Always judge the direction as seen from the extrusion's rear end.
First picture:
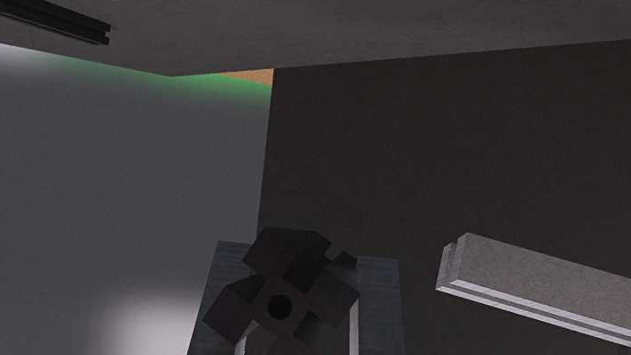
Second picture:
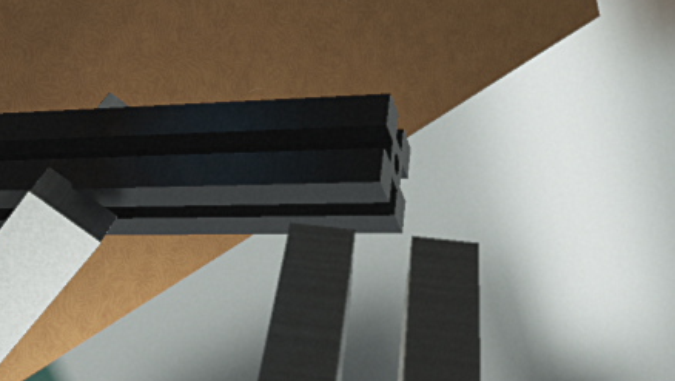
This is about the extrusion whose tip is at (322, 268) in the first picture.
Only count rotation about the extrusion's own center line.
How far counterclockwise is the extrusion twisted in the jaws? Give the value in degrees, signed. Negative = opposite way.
-29
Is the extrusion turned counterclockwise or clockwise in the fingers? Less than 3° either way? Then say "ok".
Clockwise
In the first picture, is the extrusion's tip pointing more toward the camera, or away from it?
Away
